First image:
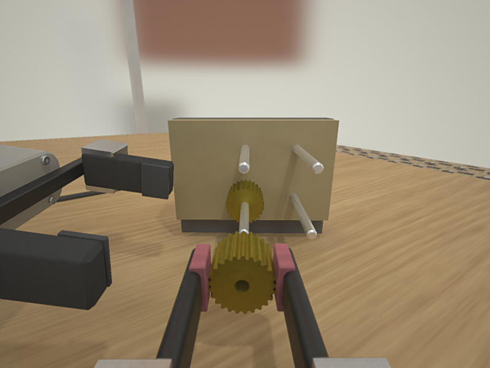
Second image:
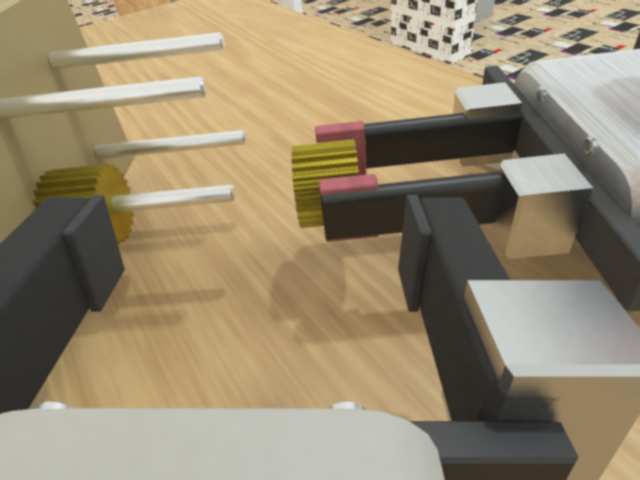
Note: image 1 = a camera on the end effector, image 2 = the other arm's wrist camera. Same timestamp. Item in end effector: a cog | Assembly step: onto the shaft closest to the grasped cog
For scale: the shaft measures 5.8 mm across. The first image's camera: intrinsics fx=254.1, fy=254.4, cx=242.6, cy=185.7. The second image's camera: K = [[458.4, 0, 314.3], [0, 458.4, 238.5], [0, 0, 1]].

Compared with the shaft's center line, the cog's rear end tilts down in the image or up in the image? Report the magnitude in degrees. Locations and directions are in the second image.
0°
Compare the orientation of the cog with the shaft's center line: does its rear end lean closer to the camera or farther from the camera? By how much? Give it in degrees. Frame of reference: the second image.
0°
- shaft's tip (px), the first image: (243, 234)
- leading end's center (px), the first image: (242, 257)
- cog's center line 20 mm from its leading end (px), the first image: (242, 285)
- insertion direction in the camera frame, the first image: [0.02, -0.31, 0.95]
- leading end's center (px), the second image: (297, 187)
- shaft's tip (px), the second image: (234, 193)
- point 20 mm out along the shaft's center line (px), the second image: (292, 187)
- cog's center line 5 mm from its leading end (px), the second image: (311, 185)
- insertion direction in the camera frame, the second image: [-0.99, 0.09, 0.06]
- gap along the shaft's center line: 22 mm
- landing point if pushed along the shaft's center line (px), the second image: (234, 193)
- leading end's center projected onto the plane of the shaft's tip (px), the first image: (243, 234)
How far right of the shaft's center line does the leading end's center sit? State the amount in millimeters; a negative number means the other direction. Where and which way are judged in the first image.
0
